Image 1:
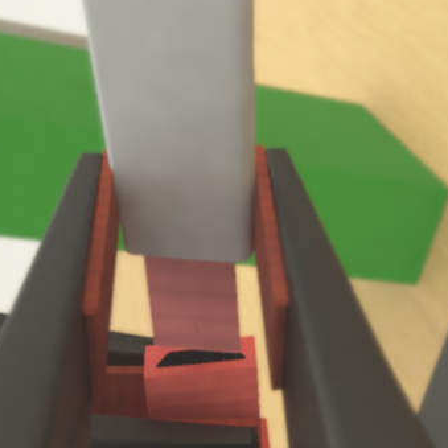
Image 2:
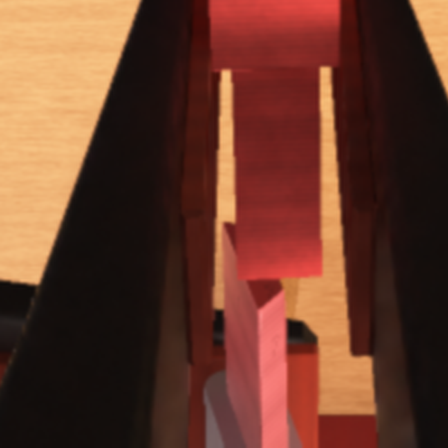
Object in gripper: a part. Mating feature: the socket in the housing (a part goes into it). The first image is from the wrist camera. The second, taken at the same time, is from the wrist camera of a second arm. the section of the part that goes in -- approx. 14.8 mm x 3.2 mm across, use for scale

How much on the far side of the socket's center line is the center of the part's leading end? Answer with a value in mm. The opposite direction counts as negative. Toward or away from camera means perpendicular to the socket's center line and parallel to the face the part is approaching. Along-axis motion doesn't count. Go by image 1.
-2
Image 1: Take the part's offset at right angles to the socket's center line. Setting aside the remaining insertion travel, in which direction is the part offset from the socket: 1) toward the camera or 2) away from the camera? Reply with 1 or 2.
1
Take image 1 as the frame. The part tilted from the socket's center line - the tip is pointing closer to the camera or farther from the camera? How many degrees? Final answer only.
0°
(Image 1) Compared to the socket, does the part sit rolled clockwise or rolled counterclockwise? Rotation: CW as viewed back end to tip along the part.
clockwise
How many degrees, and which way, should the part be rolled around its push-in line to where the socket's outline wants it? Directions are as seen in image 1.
14° counterclockwise.
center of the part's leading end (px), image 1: x=199, y=343
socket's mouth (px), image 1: x=200, y=356
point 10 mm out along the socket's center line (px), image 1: x=196, y=310
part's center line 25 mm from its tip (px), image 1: x=188, y=219
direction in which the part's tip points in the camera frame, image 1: [0.03, 0.90, 0.43]
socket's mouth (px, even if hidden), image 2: x=278, y=214
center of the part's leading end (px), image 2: x=254, y=260
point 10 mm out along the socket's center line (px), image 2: x=280, y=304
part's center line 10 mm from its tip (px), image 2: x=257, y=348
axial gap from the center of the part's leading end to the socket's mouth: 5 mm
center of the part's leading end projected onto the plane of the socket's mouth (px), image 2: x=253, y=215
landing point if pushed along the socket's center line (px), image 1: x=201, y=365
